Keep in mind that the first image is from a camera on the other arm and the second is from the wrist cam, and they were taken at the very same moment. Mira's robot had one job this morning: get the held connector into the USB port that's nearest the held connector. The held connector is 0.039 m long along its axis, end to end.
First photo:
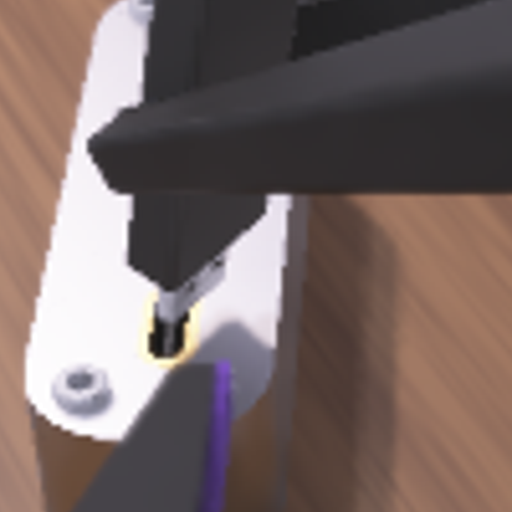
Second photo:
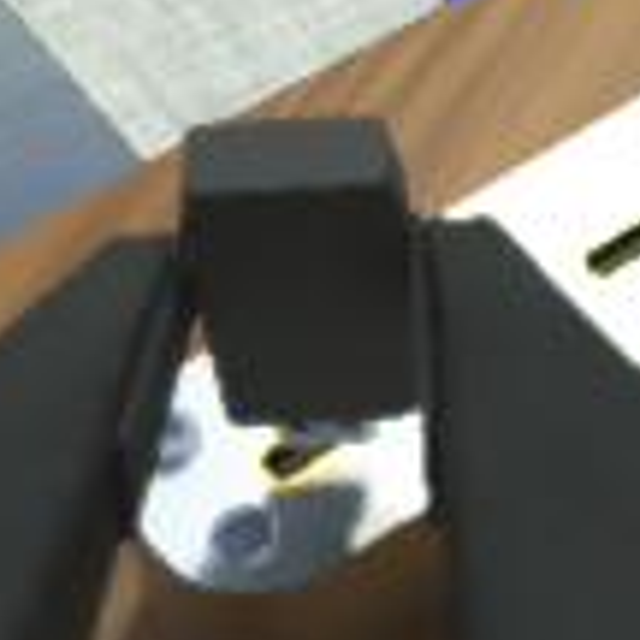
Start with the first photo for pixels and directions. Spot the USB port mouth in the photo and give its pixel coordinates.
(169, 325)
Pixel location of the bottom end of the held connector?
(189, 294)
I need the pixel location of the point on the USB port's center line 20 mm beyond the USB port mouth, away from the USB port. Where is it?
(151, 146)
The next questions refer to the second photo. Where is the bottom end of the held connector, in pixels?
(328, 431)
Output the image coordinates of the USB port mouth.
(314, 441)
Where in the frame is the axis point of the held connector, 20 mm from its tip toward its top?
(309, 306)
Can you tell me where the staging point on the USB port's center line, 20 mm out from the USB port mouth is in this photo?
(293, 273)
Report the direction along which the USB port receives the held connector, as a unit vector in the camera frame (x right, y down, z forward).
[0.05, 0.75, 0.66]
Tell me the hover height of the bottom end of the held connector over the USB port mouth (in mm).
3.5
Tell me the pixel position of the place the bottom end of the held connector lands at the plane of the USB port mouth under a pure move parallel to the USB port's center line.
(331, 458)
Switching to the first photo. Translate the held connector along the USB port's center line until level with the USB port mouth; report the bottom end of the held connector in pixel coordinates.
(192, 324)
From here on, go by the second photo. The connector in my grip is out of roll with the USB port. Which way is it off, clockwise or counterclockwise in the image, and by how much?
Clockwise, by 34°.
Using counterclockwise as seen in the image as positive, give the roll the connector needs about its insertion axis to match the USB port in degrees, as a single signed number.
34
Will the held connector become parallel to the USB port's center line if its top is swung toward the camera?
No
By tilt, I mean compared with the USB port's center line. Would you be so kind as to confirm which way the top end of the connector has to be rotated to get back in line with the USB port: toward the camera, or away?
Away
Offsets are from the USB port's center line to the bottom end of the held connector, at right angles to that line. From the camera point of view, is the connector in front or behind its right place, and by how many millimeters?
In front, 1.7 mm
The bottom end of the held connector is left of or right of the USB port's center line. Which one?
Right
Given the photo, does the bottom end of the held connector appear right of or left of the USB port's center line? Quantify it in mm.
1.1 mm right
